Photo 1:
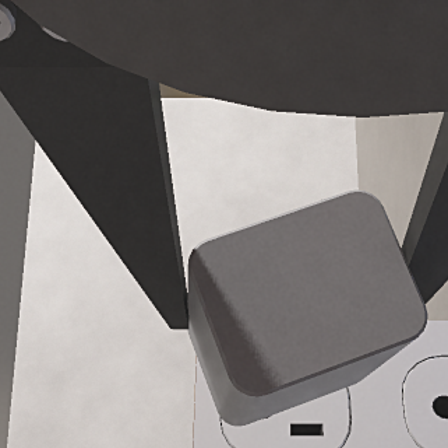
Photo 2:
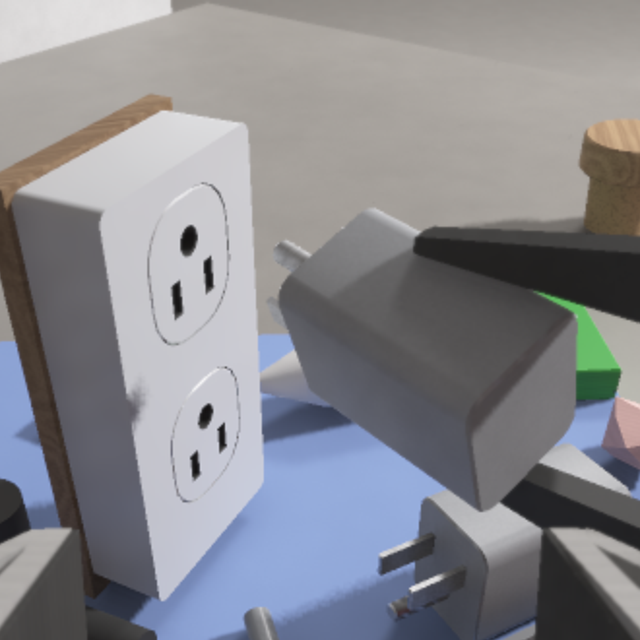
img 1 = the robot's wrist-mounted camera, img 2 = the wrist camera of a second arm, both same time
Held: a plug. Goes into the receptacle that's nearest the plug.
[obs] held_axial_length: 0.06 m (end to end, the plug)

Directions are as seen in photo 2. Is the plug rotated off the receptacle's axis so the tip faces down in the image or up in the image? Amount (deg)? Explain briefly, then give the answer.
Tip at (287, 271)
50 mm back along its center line: (478, 389)
If it were straight, that would be at (530, 328)
The difference has a component of 70.3 px down in the image
At about 5.74 px/mm, that's 70.3 / 5.74 = 12.2 mm
Its tail end leans asin(12.2 / 50) = 14° that way, so its tip points up in the image
Final answer: Up, 14°
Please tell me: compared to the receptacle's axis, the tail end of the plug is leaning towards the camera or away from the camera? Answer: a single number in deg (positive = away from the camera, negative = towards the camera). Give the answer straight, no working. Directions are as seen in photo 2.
-15
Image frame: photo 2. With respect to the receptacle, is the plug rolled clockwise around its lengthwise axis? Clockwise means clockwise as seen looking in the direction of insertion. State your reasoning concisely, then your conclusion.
Across its tip, its midline runs from (262, 293) to (312, 249)
Matched to the receptacle, that would run from (260, 282) to (313, 260)
So it's rolled about 22° counterclockwise
Final answer: No
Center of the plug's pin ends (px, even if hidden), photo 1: (270, 359)
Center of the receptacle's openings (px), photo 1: (285, 407)
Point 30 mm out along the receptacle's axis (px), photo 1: (290, 344)
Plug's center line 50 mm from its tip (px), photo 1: (299, 305)
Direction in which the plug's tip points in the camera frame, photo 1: [-0.07, 0.19, 0.98]
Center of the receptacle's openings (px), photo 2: (191, 266)
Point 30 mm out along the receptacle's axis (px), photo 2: (314, 296)
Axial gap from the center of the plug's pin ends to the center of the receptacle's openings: 24.0 mm
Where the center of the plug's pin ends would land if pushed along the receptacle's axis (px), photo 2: (188, 248)
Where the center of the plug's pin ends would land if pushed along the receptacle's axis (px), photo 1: (267, 408)
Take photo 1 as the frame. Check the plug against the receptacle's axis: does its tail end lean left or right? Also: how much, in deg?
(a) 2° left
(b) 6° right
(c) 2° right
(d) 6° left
b
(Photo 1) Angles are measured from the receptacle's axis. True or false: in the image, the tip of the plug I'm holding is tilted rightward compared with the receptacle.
False
